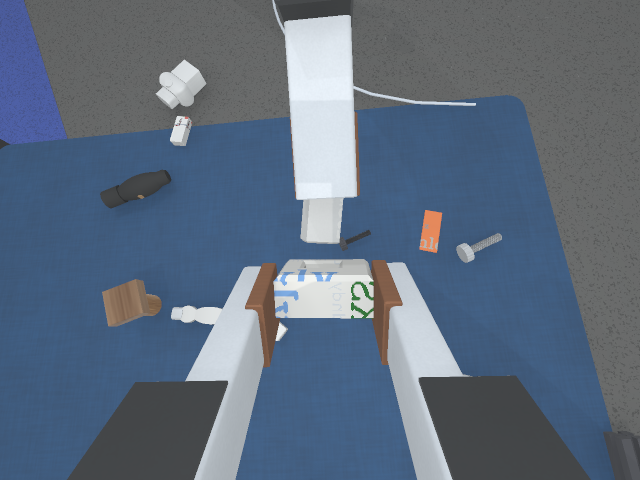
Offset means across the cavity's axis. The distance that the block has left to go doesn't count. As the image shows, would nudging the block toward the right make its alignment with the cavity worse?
No

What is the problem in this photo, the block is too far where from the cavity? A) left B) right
A

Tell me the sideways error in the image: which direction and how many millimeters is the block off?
Left, 0.8 mm

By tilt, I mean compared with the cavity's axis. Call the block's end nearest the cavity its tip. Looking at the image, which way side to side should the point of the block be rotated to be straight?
Right

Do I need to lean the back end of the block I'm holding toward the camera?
Yes.

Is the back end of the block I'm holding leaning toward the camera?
No.
